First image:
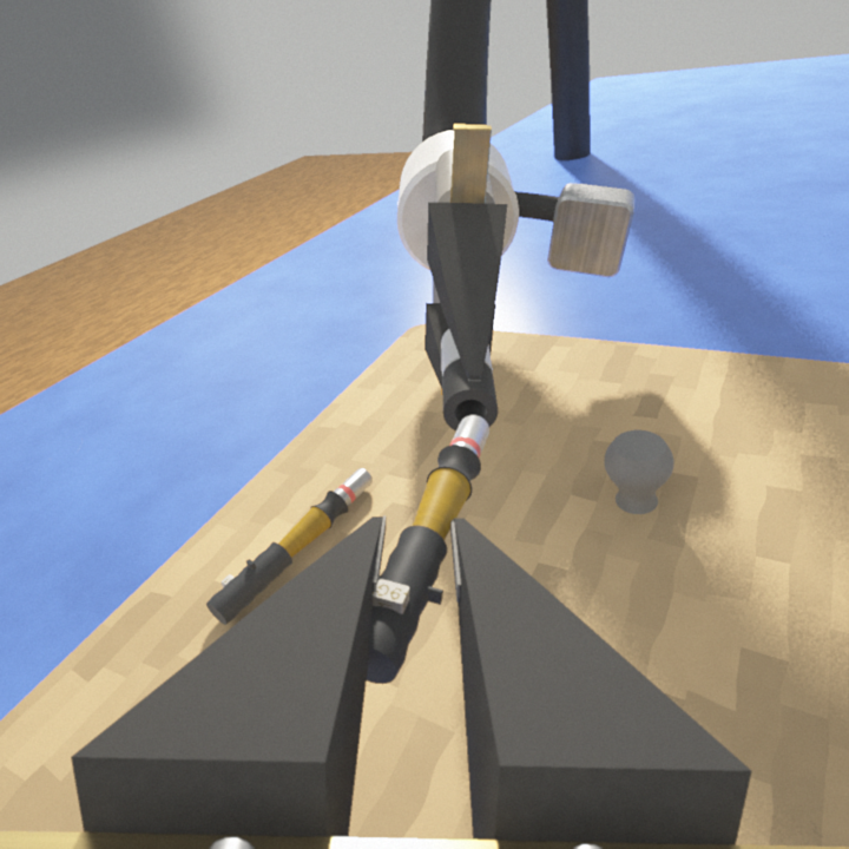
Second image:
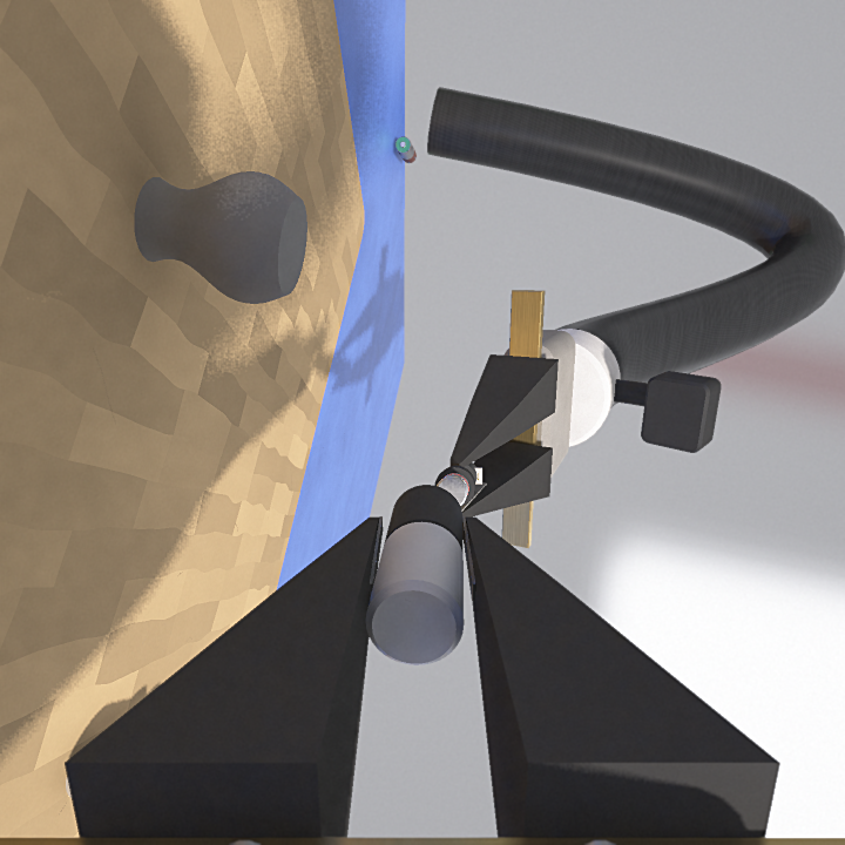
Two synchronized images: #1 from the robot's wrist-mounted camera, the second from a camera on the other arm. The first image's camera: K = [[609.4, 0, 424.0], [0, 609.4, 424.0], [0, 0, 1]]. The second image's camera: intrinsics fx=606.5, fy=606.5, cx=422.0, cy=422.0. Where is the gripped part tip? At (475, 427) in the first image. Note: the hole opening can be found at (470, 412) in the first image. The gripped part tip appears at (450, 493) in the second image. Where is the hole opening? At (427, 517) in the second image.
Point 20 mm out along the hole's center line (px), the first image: (473, 450)
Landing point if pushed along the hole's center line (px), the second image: (449, 517)
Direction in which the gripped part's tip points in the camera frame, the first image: [0.30, -0.52, 0.80]
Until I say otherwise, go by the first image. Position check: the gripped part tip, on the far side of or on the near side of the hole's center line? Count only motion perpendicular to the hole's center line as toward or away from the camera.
Near side
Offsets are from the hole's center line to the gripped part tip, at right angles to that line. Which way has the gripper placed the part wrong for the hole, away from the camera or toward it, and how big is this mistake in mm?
Toward the camera, 6 mm.
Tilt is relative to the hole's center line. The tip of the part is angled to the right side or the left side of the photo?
It is angled to the right side.
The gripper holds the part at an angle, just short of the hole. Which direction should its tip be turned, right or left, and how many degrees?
Left, 16.3 degrees
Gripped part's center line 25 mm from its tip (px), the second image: (455, 485)
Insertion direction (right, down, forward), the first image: [0.01, -0.60, 0.80]
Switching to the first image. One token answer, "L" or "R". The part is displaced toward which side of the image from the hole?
R
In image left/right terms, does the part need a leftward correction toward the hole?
Yes
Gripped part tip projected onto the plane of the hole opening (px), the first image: (472, 398)
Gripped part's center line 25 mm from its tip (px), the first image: (454, 474)
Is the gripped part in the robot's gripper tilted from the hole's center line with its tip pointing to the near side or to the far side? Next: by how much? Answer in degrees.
5.7° to the far side
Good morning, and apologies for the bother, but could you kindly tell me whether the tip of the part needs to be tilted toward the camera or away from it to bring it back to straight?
Toward
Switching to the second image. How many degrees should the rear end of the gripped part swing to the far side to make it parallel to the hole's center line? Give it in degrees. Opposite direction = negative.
-16.7
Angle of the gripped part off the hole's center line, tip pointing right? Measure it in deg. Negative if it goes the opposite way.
-4.2
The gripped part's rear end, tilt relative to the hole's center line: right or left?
Right
